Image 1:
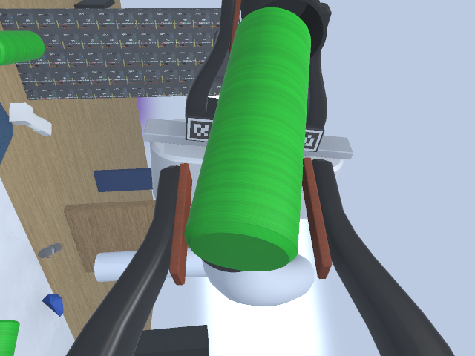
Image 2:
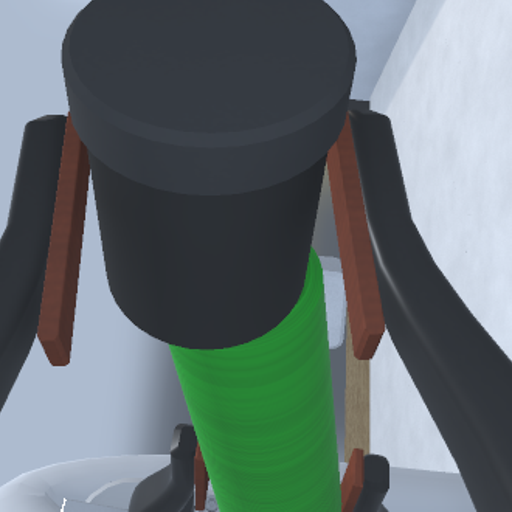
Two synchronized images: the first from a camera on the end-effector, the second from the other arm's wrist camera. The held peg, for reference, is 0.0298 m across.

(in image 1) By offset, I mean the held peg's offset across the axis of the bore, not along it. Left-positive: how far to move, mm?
-4.8 mm

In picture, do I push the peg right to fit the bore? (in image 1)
Yes

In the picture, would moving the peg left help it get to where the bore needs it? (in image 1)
No

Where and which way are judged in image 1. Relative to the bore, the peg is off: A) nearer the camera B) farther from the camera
A

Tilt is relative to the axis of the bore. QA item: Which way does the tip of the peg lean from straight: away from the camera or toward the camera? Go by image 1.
The tip leans 3° toward the camera.

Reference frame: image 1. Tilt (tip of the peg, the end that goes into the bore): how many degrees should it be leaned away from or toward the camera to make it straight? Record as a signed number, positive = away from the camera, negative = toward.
3°

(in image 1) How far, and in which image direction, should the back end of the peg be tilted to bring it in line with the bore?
11° to the right

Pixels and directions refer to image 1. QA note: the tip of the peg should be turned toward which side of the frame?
Left
